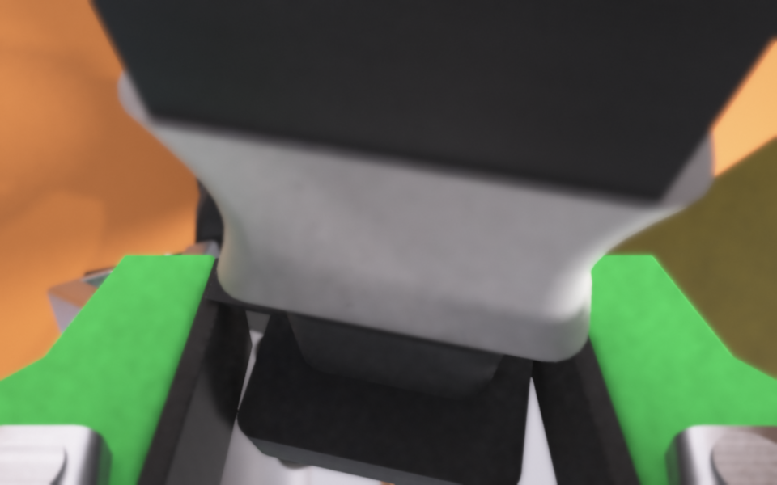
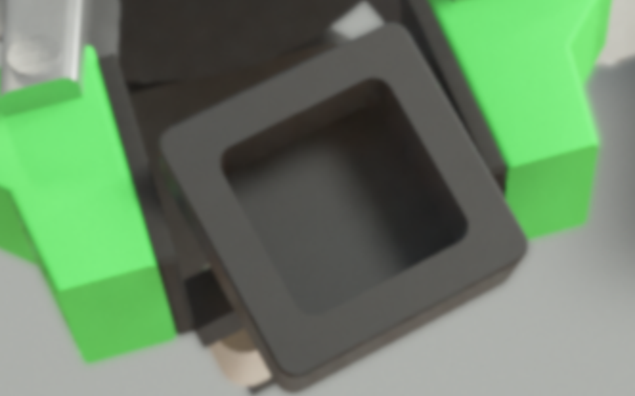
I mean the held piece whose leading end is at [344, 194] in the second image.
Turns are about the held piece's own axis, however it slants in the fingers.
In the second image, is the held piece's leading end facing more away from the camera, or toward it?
toward

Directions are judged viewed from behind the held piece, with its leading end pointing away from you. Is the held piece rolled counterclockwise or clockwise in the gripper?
clockwise

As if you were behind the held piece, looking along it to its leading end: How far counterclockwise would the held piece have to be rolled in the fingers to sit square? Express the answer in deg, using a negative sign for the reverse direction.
12
